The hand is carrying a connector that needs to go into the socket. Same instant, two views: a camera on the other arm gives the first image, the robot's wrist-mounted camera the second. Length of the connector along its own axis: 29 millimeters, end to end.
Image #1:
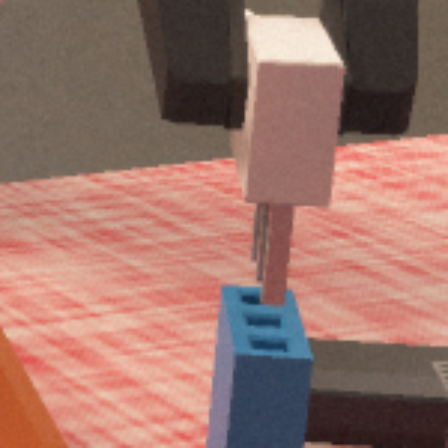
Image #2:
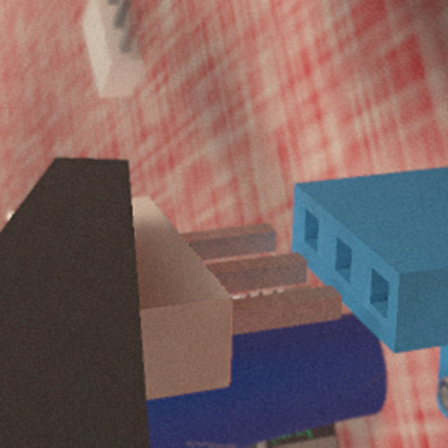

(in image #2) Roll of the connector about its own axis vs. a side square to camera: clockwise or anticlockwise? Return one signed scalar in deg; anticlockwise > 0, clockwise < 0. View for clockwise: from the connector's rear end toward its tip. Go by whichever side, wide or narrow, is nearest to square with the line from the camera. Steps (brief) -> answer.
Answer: Across its tip, its midline runs from (301, 278) to (302, 256)
Square to the camera, that would run from (303, 279) to (300, 255)
So it's rolled about 28° clockwise
=> -28
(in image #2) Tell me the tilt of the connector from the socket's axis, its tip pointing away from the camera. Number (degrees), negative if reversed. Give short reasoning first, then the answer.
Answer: If it were straight, the connector would be seen about 66° from end-on
It's seen about 66° from end-on
Its rear end leans 66 - 66 = 0°
=> 0
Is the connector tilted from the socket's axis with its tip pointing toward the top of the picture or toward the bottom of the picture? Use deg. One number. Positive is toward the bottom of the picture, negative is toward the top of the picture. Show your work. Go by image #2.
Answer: Tip at (302, 267)
10 mm back along its center line: (213, 279)
If it were straight, that would be at (213, 279)
The difference has a component of 0.1 px toward the top of the picture
At about 10.04 px/mm, that's 0.1 / 10.04 = 0.0 mm
Its rear end leans asin(0.0 / 10) = 0° that way
=> 0
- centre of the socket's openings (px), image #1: (265, 320)
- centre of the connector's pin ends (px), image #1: (266, 280)
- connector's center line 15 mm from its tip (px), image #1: (278, 157)
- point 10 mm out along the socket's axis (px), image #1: (273, 239)
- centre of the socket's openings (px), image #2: (340, 261)
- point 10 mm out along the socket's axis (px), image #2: (254, 272)
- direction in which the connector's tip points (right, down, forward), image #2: [0.95, -0.04, 0.32]
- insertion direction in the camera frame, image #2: [0.95, -0.04, 0.32]
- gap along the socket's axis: 4.8 mm
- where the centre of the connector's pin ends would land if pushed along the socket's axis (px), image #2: (342, 262)
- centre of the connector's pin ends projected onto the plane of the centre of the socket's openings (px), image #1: (262, 318)
